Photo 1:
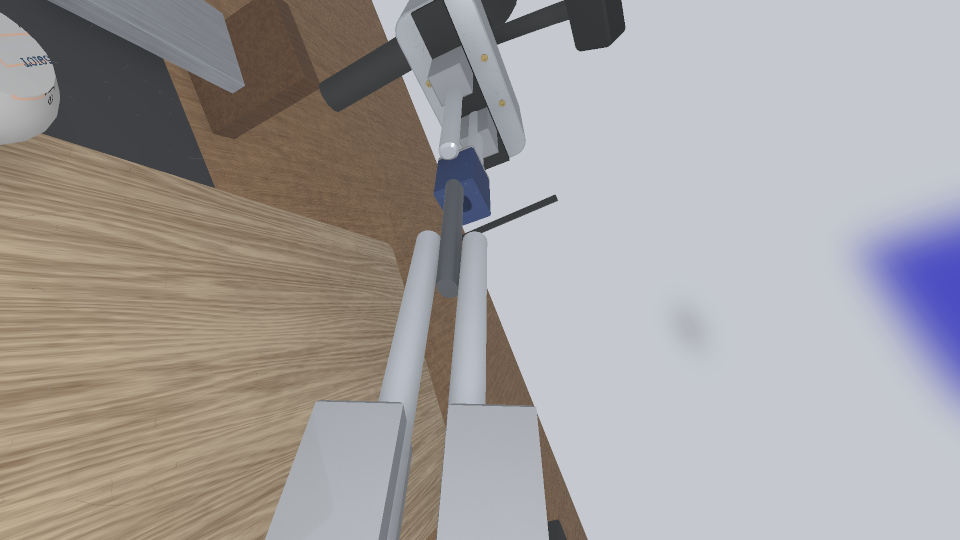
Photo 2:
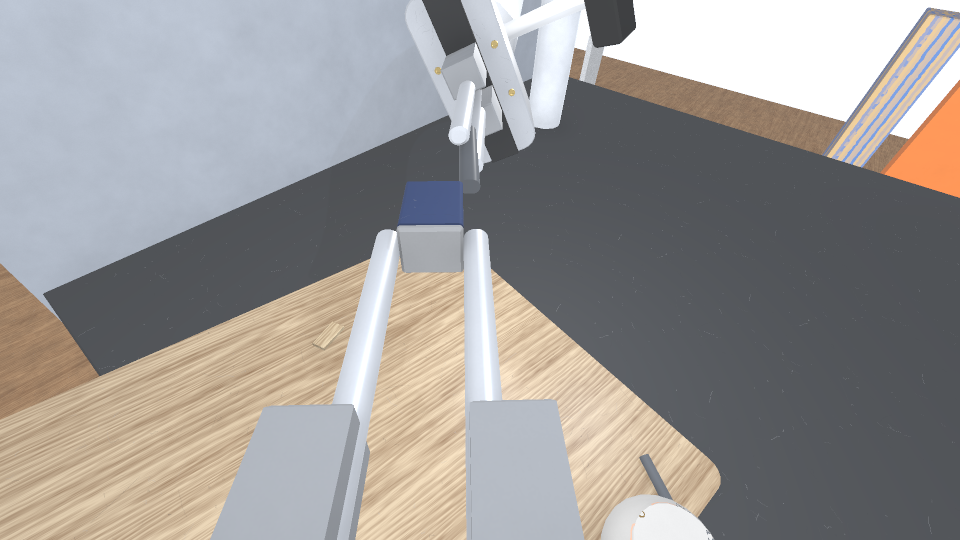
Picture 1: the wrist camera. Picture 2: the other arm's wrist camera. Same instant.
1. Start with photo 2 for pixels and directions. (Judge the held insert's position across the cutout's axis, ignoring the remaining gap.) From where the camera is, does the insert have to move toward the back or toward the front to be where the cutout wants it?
back

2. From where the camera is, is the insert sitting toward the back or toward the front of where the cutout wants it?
front

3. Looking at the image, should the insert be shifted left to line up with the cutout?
Yes

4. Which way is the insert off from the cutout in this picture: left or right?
right

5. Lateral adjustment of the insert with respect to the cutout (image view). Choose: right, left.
Left
